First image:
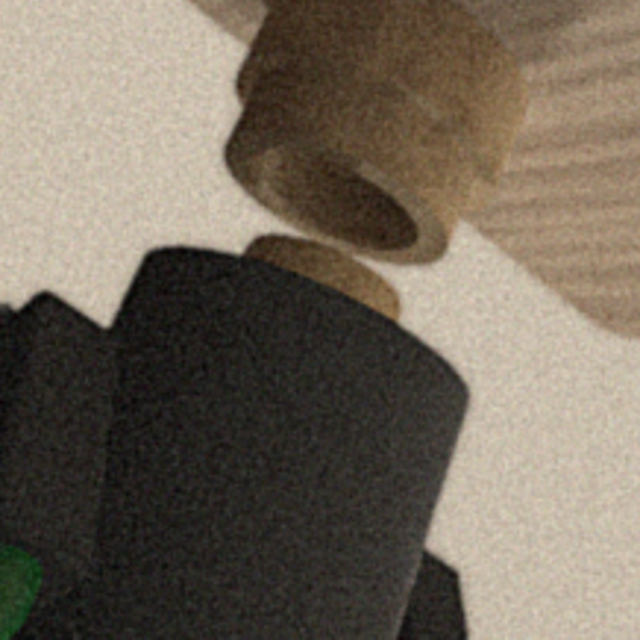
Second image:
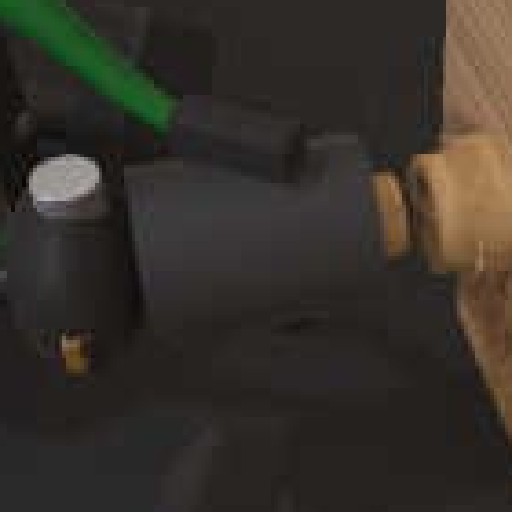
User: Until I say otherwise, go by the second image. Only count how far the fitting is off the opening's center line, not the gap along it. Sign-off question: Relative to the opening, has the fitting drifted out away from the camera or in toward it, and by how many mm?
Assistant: In toward the camera, 3 mm

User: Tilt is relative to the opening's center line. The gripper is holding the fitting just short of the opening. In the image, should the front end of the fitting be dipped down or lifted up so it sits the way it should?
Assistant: up

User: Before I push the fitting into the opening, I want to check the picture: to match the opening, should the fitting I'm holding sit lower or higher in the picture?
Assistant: lower

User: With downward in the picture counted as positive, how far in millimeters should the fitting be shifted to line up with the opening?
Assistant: +1 mm
